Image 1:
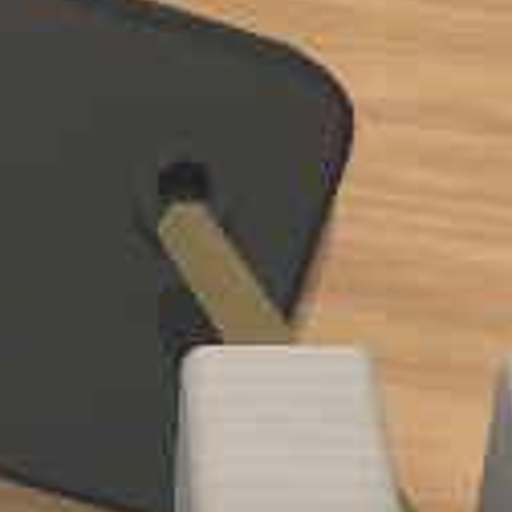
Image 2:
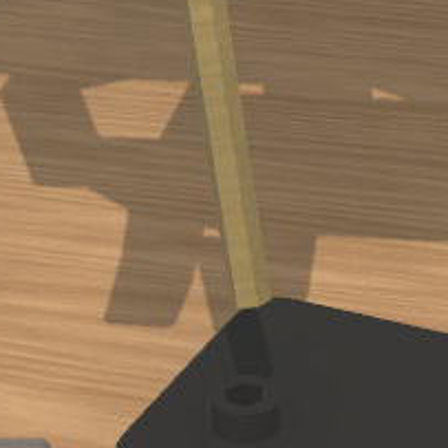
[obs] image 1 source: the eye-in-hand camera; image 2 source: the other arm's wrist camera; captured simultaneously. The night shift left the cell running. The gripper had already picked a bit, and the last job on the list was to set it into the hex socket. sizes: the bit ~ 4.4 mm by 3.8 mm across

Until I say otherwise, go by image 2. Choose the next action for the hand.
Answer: Tilt the bit's rear end 8° to the right and 13° toward the viewer, pivoting on its tip. Turn it 17° clockwise, as seen from its rear end. Shift the bit 0.8 mm to the left and 1.4 mm toward the viewer. Then slide it straight in.
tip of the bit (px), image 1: (184, 227)
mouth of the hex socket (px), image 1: (184, 187)
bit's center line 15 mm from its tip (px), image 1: (235, 304)
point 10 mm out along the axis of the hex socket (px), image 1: (192, 206)
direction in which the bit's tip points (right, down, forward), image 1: [-0.16, -0.47, 0.87]
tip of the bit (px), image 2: (251, 303)
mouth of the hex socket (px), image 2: (244, 394)
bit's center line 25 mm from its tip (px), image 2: (213, 62)
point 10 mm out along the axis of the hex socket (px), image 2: (243, 313)
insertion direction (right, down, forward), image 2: [0.03, 0.78, 0.62]
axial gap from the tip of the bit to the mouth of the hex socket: 10.4 mm
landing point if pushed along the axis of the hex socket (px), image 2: (252, 387)
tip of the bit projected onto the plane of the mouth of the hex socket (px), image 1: (176, 207)

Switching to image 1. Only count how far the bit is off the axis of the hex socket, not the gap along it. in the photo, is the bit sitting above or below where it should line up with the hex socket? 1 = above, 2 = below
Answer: 2

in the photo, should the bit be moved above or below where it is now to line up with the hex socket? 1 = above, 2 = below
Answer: 1
